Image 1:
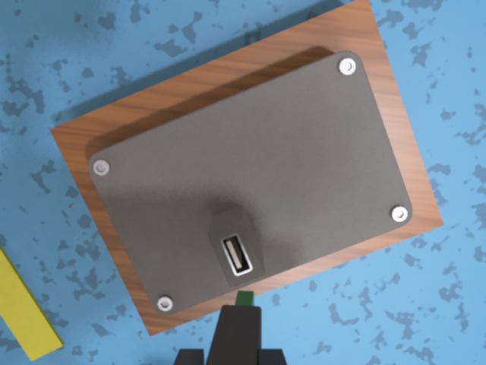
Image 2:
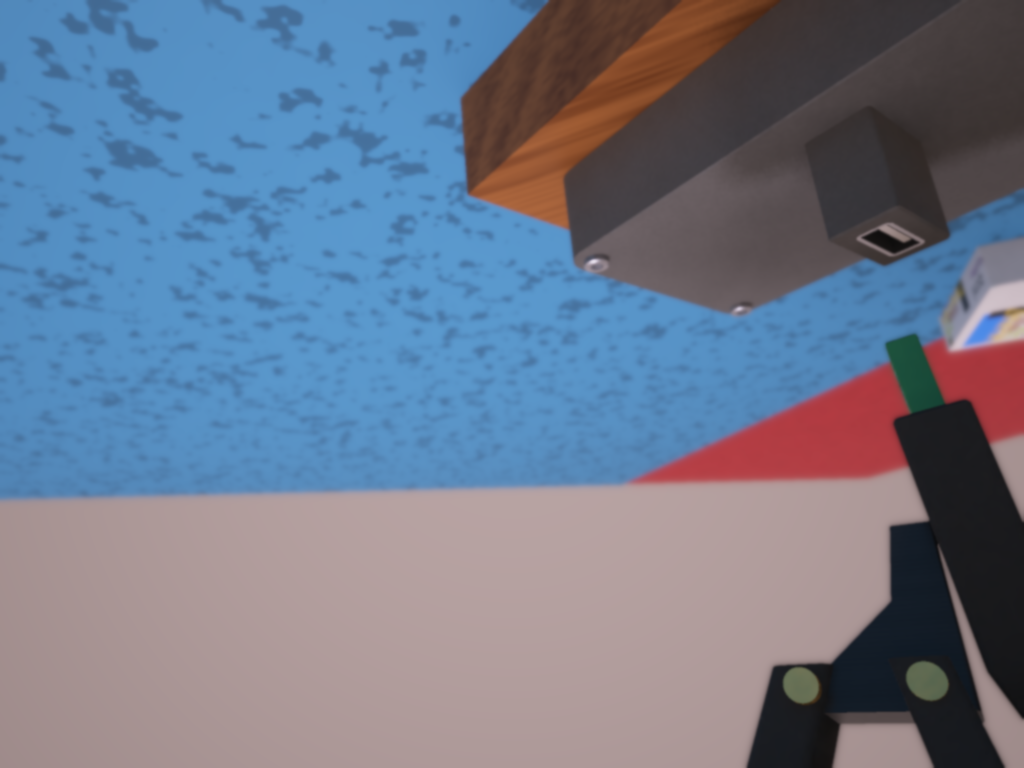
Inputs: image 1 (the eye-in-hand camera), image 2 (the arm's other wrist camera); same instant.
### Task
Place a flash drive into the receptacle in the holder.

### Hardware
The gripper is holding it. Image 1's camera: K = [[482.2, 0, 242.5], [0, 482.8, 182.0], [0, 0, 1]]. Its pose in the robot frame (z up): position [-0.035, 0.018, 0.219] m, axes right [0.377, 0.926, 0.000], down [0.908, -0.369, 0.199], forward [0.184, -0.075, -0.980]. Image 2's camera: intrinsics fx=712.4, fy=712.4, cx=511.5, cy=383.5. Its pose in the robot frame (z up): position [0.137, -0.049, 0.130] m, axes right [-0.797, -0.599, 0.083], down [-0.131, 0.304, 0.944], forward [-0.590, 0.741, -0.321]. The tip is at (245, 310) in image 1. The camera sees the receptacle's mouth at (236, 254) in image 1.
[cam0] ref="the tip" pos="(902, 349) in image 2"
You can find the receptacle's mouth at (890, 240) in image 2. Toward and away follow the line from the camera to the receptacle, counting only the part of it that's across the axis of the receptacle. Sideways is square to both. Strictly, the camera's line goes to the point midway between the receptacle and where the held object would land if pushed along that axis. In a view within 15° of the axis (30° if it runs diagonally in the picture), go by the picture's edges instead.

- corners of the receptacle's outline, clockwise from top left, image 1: (222, 240), (236, 234), (250, 268), (236, 274)
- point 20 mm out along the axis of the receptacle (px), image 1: (235, 279)
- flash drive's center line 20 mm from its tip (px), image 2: (952, 471)
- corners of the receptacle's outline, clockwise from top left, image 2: (859, 237), (887, 224), (921, 242), (894, 254)
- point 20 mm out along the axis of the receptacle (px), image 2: (921, 346)
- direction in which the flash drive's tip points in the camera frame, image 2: [-0.14, -0.91, 0.40]
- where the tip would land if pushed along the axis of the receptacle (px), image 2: (868, 225)
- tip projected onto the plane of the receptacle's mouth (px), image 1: (245, 278)
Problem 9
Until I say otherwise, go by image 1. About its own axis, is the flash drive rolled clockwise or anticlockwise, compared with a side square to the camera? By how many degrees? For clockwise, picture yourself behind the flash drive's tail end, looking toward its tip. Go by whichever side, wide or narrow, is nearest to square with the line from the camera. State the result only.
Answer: 9 degrees anticlockwise
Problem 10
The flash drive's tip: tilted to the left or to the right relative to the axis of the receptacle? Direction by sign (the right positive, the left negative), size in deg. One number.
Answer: 5
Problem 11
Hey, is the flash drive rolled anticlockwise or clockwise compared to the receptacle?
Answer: clockwise
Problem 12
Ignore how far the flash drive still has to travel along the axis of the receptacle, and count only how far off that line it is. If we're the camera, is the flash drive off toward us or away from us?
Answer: away from us
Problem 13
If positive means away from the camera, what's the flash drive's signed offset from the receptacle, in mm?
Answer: +8 mm
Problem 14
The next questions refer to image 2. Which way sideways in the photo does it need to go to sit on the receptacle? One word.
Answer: right
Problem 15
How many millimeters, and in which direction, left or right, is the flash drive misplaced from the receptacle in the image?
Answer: 3 mm, left
